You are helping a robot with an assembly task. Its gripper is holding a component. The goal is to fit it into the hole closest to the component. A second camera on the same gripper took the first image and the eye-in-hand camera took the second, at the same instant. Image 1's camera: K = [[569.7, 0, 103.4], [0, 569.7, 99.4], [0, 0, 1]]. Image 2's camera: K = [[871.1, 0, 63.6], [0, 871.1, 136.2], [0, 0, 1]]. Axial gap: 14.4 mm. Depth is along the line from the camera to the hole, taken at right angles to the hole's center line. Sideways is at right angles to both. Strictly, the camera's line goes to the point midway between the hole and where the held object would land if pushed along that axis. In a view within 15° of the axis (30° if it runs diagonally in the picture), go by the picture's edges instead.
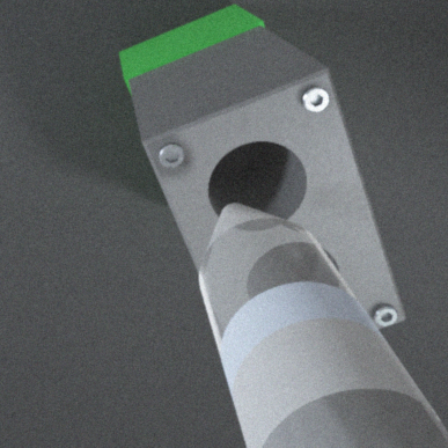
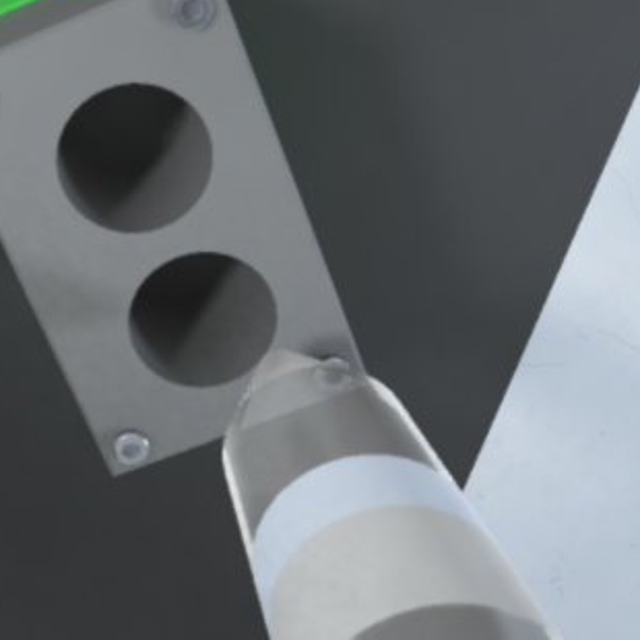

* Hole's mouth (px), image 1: [257, 187]
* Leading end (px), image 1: [234, 214]
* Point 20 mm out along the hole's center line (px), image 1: [282, 228]
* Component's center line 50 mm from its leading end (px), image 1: [320, 397]
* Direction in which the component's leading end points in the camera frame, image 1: [-0.03, -0.32, 0.95]
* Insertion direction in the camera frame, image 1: [-0.02, -0.30, 0.95]
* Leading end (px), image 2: [279, 368]
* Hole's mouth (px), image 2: [202, 321]
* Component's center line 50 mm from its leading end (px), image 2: [400, 629]
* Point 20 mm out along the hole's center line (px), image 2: [223, 385]
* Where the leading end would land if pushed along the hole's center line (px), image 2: [258, 323]
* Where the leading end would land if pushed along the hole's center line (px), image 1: [220, 186]
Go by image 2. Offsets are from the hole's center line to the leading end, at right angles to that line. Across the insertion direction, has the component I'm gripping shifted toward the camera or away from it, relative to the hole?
It has shifted away from the camera.
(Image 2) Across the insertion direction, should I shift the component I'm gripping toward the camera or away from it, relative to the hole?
I should shift it toward the camera.
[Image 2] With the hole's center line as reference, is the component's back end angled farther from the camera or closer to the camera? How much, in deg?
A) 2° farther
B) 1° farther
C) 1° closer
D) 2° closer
D
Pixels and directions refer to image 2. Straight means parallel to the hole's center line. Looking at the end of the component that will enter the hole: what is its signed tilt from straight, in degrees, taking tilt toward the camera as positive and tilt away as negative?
-2°
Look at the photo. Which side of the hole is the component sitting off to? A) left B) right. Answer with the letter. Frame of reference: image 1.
A
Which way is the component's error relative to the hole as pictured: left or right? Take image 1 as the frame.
Left
